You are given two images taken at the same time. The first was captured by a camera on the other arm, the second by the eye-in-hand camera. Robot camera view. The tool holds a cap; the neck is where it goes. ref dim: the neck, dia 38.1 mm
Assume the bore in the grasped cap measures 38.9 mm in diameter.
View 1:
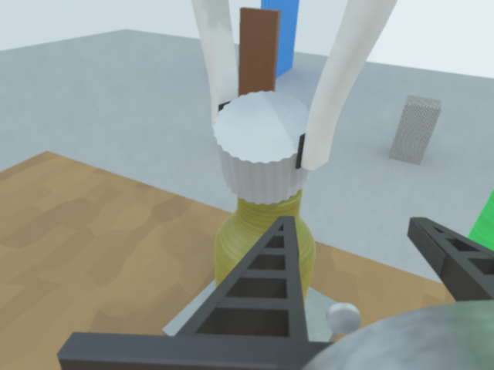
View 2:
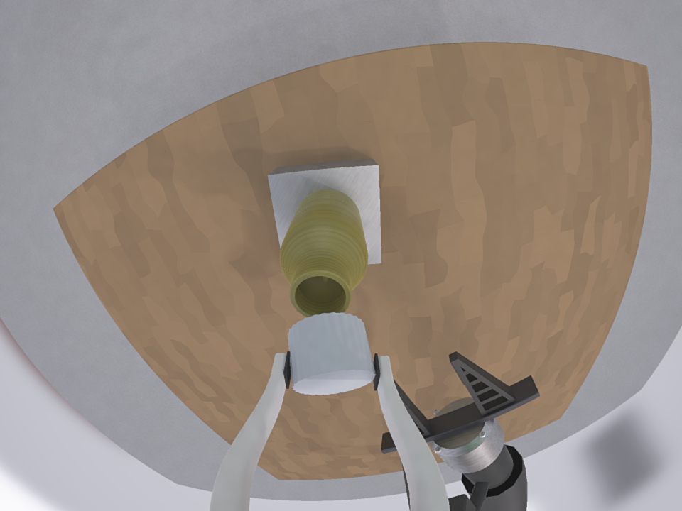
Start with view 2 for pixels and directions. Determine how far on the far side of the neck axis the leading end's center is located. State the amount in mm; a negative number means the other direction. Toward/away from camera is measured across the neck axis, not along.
11
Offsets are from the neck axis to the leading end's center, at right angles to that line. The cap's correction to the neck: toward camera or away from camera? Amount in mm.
Toward camera, 11 mm.
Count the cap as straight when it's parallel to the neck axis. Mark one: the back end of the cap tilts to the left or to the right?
right
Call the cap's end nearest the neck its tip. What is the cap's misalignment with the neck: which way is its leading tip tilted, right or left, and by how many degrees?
Left, 11 degrees
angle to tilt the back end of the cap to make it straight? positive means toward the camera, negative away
+19°
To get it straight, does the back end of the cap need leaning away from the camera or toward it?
Toward the camera
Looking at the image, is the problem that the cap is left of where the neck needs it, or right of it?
It's right of it.
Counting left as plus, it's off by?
-5 mm
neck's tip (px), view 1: (270, 185)
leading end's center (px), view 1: (265, 168)
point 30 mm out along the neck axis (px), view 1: (274, 138)
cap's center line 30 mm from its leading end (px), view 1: (263, 126)
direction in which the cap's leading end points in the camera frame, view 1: [0.07, 0.56, 0.83]
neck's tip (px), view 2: (320, 297)
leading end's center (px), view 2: (326, 332)
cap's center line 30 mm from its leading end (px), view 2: (334, 381)
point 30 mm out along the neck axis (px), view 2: (317, 331)
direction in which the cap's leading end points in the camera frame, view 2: [-0.16, -0.73, 0.66]
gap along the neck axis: 18 mm
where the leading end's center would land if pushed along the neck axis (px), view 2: (327, 312)
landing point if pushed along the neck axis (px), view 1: (263, 196)
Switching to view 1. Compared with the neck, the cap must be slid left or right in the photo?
Right
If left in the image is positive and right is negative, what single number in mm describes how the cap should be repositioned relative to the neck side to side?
-3 mm
